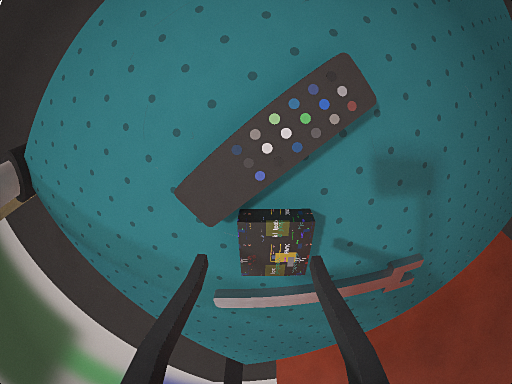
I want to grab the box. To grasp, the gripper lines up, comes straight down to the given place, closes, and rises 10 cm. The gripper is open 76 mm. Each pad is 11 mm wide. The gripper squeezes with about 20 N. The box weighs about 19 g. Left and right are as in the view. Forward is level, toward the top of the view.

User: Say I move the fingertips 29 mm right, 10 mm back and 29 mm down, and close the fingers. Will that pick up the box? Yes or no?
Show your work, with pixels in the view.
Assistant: Open fingertips: [248, 246] and [332, 245]
Their height above the table: 13 mm
Way in: a finger hits the box at [239, 246].
Answer: No

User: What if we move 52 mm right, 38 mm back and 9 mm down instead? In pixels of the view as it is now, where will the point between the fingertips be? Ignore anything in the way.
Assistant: [316, 282]

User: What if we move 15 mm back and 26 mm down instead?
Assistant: [259, 253]

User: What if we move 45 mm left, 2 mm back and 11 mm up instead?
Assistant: [196, 271]
